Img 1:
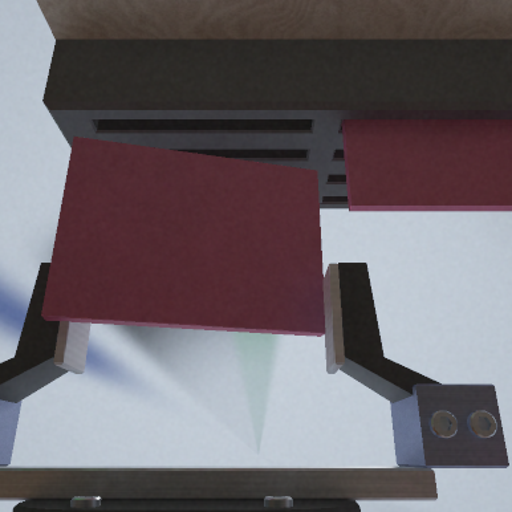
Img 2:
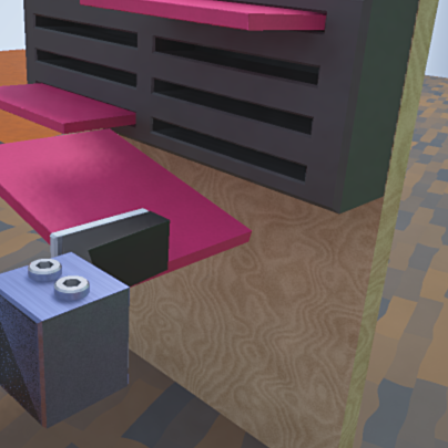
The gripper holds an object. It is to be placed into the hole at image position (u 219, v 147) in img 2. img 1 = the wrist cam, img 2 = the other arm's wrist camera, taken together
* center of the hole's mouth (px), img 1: (203,126)
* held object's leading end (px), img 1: (201,158)
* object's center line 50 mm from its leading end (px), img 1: (192,326)
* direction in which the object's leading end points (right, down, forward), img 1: [0.00, -0.94, 0.35]
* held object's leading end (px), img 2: (173,179)
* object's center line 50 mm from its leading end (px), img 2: (26,215)
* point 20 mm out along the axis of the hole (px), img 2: (174,156)
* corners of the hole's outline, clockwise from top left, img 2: (151,118), (305,166), (303,182), (151,131)
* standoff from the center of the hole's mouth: 18.6 mm
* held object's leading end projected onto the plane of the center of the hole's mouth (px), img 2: (214,169)
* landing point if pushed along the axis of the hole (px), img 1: (204,106)

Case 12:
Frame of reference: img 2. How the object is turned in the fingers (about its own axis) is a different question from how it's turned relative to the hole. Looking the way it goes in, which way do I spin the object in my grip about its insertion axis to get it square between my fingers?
Counterclockwise

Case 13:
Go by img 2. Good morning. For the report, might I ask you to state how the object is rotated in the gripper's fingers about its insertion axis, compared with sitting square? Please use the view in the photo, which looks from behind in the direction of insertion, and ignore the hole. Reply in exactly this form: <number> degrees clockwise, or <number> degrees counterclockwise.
13 degrees clockwise

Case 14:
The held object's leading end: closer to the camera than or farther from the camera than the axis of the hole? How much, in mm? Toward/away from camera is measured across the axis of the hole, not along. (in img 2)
farther, 4.7 mm

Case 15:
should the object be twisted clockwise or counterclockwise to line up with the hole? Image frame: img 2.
counterclockwise

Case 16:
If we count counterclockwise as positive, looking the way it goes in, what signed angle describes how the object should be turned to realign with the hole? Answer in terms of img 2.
13°
